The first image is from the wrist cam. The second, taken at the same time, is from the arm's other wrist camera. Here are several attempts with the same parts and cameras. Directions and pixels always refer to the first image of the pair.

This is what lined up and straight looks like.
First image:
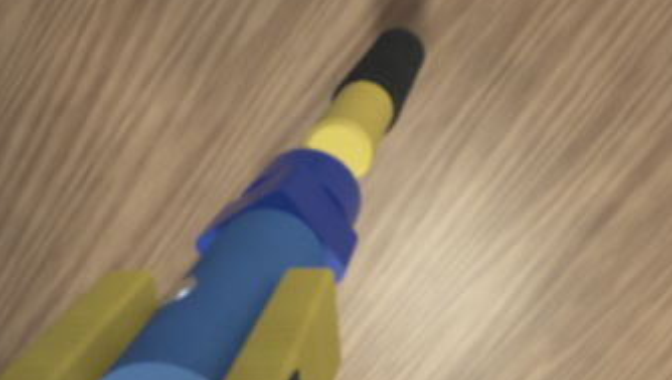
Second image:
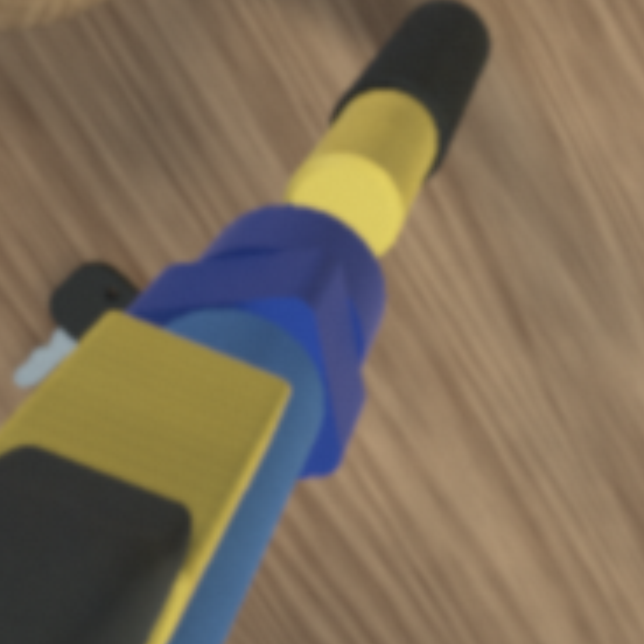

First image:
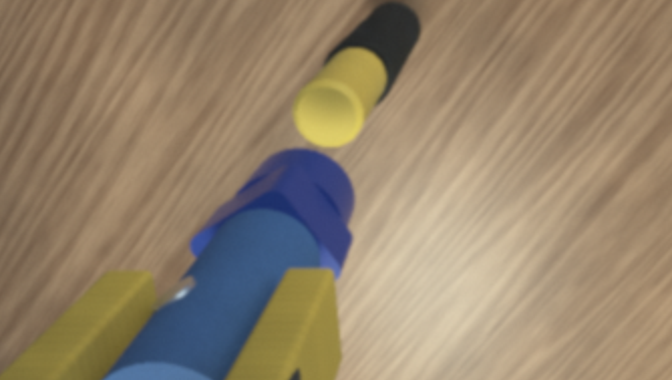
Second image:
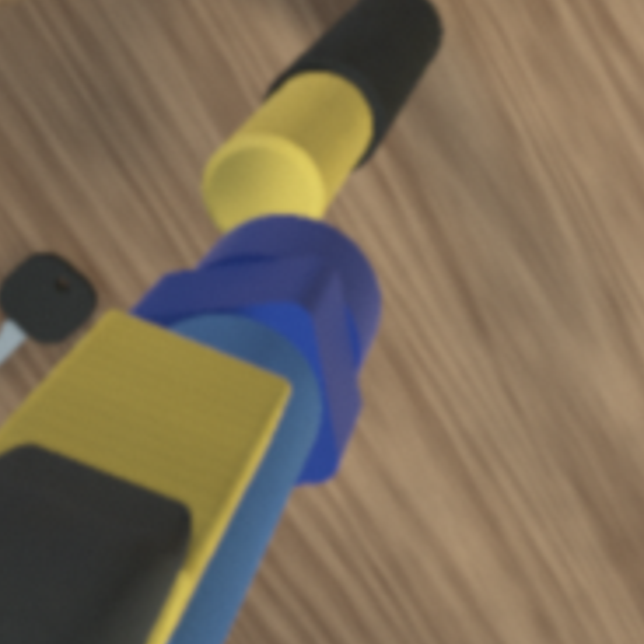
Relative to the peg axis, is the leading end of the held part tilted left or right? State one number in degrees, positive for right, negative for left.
-1
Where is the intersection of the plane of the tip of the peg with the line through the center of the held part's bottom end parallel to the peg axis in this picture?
(327, 158)

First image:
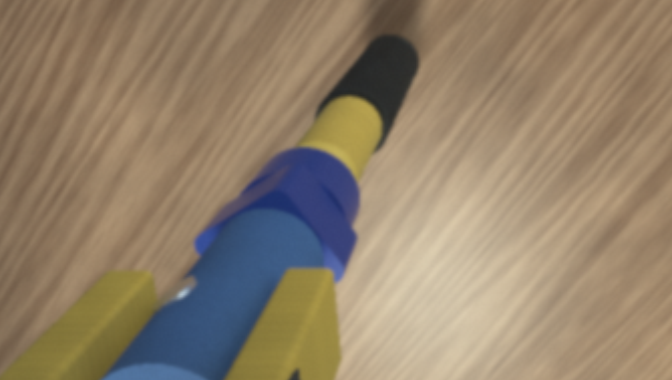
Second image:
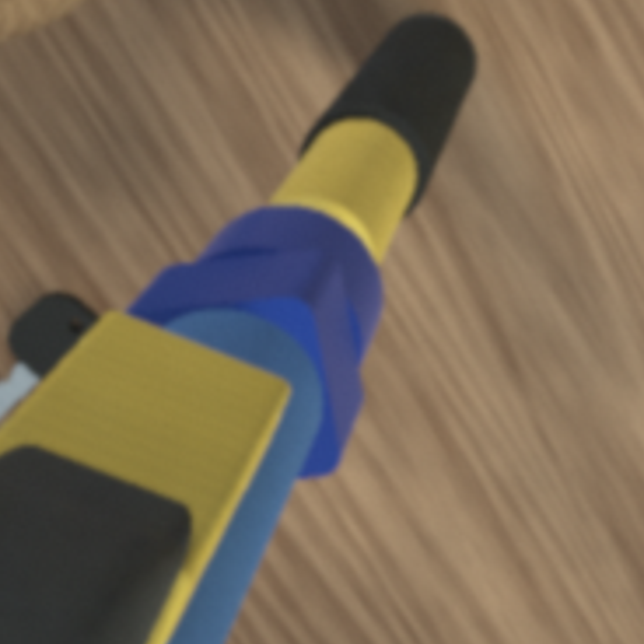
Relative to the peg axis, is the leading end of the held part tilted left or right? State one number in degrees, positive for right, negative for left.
0
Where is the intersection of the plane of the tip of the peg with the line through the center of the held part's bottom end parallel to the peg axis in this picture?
(317, 180)

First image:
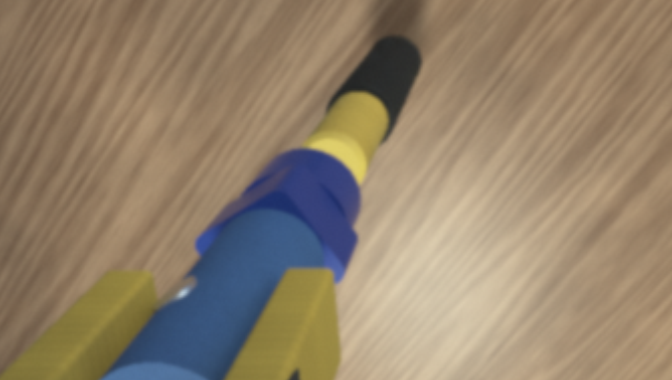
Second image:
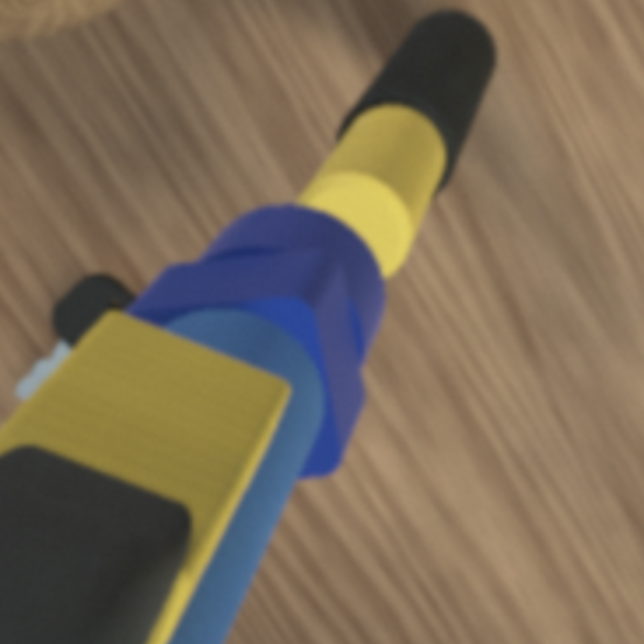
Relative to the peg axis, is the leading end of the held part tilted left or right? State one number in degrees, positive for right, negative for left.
0
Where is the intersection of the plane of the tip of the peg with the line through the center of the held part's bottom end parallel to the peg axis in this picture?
(333, 157)
